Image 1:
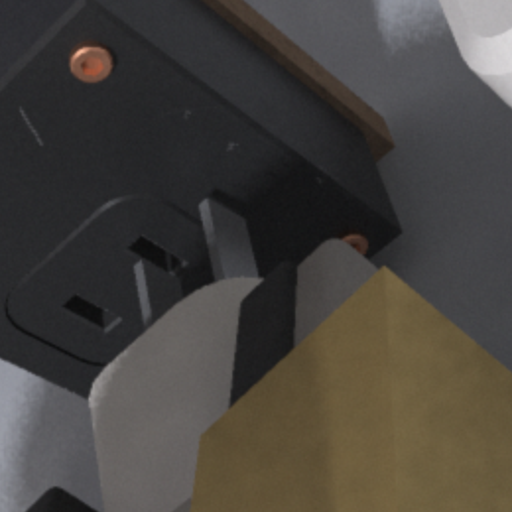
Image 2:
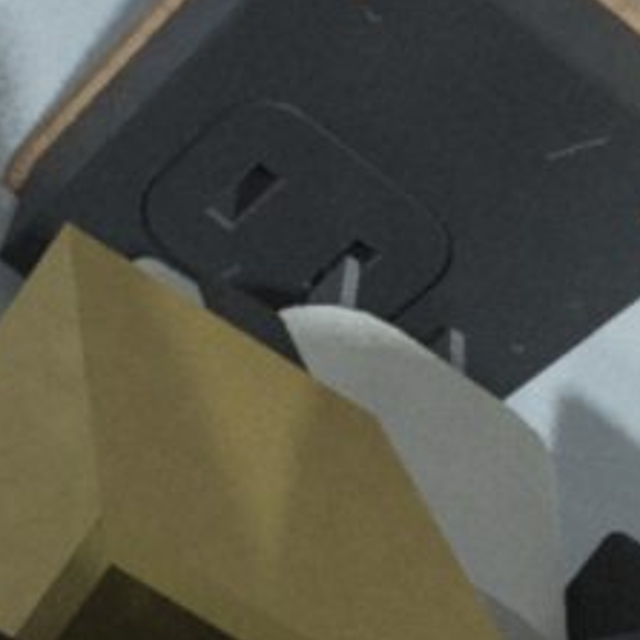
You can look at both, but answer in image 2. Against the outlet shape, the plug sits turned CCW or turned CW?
CCW
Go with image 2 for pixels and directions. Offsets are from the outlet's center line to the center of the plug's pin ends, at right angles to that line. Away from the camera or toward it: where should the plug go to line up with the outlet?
Toward it
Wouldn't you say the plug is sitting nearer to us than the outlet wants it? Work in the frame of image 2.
No
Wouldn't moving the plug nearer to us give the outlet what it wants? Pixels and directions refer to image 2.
Yes
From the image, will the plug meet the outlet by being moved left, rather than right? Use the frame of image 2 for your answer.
Yes
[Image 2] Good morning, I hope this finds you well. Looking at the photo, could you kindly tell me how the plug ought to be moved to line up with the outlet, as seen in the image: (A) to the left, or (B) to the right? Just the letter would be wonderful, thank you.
A
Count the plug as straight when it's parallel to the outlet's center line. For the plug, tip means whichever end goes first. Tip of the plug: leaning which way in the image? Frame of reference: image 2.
Right
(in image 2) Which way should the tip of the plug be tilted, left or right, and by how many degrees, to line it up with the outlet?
Left, 2 degrees
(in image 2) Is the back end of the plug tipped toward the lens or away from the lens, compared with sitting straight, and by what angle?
Toward the lens, 2°
